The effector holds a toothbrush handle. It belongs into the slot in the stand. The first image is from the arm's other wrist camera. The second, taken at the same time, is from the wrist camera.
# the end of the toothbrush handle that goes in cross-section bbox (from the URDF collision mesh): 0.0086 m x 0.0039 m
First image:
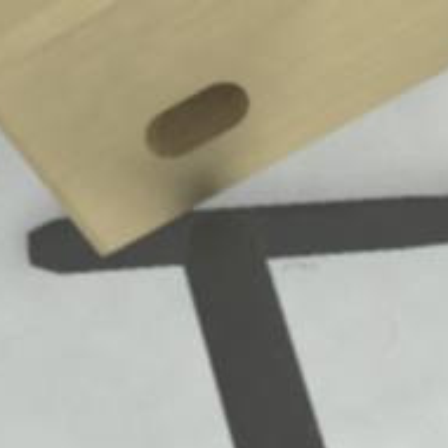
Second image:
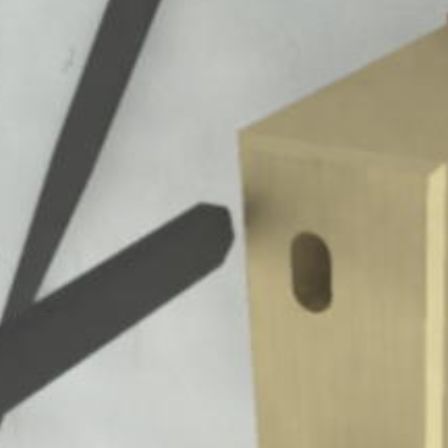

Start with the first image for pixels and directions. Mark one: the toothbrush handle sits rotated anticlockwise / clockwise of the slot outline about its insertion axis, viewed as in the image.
anticlockwise
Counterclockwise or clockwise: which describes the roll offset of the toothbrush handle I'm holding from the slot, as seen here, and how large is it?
Counterclockwise, 8°.
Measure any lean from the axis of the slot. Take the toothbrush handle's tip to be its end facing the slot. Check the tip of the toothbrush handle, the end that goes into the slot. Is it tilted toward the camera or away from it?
Away from it
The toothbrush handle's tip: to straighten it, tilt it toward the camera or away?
Toward, by 6°.
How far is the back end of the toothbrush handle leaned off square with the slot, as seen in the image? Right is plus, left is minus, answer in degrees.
-3°
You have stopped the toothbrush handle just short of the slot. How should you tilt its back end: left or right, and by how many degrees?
Right, 3°
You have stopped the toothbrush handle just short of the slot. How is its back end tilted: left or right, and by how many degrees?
Left, 3°
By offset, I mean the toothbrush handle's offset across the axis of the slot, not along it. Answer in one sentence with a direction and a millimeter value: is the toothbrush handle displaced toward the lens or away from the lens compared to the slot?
It is displaced 12.9 mm away from the lens.
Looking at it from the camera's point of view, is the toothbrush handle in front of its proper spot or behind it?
behind
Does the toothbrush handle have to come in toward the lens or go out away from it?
in
